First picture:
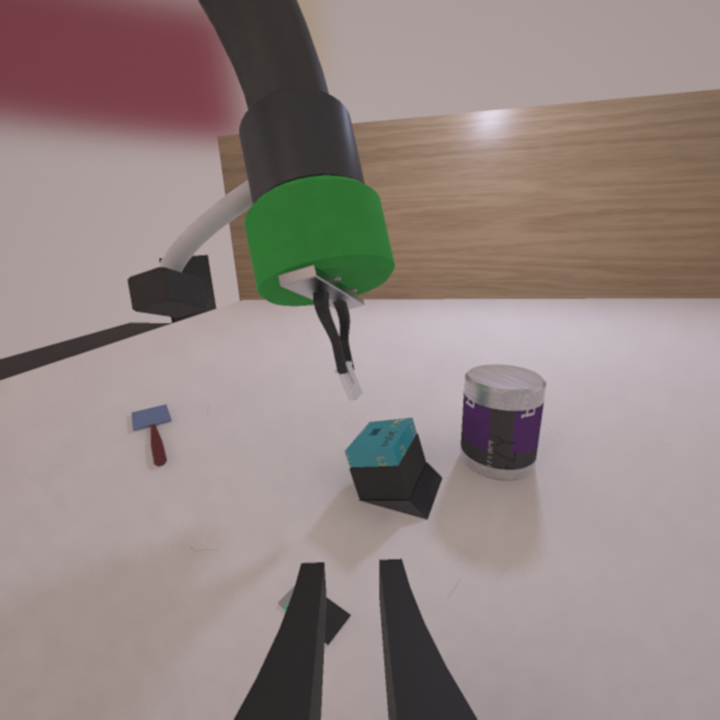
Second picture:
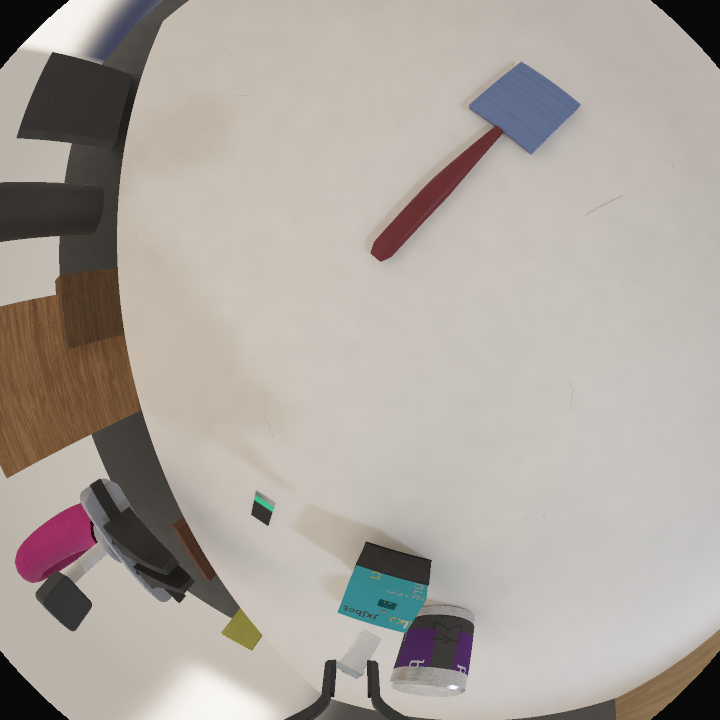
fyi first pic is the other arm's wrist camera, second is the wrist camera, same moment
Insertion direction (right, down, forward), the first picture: [0.29, 0.94, 0.19]
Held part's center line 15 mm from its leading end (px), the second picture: (356, 659)
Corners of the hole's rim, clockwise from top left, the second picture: (379, 598), (397, 603), (394, 610), (376, 605)
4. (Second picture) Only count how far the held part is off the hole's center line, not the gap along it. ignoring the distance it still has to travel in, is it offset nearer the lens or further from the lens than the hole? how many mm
nearer the lens, 4.1 mm
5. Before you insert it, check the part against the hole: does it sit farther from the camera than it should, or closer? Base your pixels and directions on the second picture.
Closer
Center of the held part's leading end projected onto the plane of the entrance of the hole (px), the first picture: (368, 434)
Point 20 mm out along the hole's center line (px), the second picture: (378, 632)
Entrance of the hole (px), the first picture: (375, 431)
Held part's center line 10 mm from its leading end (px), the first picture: (350, 383)
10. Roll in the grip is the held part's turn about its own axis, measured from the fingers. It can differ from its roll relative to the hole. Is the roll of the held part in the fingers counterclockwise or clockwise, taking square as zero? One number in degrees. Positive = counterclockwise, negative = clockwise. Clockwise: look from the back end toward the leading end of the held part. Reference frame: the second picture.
-27
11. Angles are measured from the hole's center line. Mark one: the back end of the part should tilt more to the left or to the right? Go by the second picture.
right
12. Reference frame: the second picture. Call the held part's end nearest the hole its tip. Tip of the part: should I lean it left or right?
Left.
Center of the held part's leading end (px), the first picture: (356, 396)
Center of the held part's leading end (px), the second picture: (371, 636)
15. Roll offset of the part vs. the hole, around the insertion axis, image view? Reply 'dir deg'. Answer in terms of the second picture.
cw 12
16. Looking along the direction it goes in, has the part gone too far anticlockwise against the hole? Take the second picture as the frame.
No
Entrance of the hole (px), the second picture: (387, 604)
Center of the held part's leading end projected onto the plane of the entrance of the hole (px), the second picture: (383, 598)
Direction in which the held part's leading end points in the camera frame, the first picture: [0.35, 0.88, 0.33]
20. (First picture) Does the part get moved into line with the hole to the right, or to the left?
right
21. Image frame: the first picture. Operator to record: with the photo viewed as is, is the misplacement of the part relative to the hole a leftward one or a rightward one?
Leftward
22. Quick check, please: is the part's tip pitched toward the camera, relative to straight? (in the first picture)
No
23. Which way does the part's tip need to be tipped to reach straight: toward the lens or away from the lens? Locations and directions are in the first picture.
Toward the lens, by 8°.
